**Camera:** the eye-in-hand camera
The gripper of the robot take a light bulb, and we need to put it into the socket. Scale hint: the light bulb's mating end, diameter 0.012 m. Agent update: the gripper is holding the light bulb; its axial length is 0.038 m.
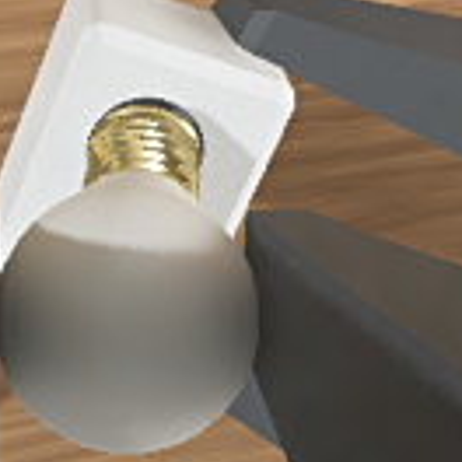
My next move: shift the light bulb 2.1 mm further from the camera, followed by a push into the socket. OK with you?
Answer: No. Swing the light bulb's back end 11° to the right and 8° nearer to the camera, pivoting on its leading end. Then make that move, and slide it straight in.
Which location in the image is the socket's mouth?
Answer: (145, 151)
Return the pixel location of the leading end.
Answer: (145, 150)
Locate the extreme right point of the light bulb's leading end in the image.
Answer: (199, 144)
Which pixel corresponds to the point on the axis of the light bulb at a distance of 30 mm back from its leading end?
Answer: (122, 345)
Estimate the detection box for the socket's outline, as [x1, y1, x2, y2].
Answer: [85, 96, 204, 204]
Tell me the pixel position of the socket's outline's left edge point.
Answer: (87, 164)
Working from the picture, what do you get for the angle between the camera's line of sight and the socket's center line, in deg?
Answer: 26°
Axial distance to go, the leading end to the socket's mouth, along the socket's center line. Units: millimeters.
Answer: 4.0 mm
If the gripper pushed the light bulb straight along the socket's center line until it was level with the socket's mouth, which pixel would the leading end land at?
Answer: (141, 134)
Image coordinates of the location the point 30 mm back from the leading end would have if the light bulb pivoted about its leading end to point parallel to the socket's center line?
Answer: (178, 299)
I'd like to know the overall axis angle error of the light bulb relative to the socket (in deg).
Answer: 13°
